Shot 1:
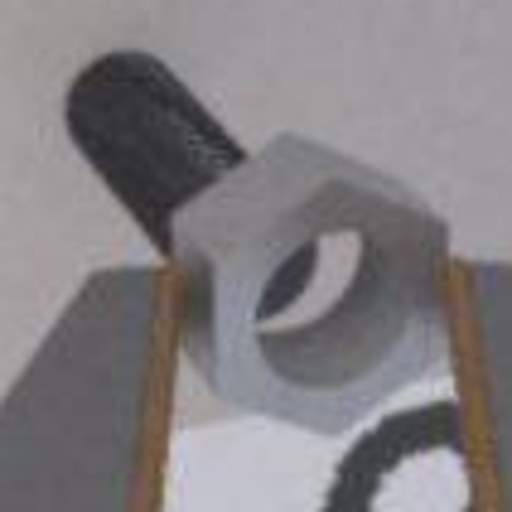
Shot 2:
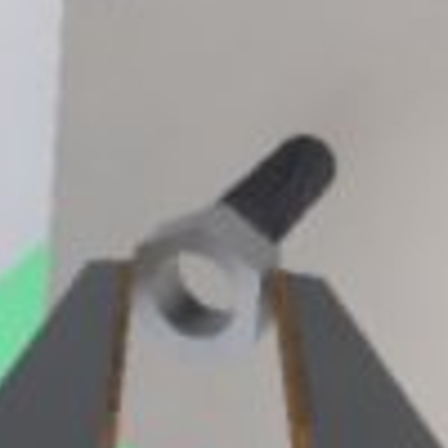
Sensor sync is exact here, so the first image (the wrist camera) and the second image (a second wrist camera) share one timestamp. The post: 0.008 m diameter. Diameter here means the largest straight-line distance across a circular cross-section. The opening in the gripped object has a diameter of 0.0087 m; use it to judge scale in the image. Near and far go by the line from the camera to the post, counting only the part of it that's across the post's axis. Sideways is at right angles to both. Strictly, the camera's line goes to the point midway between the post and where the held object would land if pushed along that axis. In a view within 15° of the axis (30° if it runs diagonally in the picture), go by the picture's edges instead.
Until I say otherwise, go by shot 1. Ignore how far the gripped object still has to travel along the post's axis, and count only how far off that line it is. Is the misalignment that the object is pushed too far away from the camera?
No

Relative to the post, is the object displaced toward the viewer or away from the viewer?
Toward the viewer

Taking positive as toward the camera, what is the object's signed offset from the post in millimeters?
+1.8 mm

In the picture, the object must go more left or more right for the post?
More left

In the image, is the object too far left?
No

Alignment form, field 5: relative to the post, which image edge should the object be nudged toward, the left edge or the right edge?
Left edge
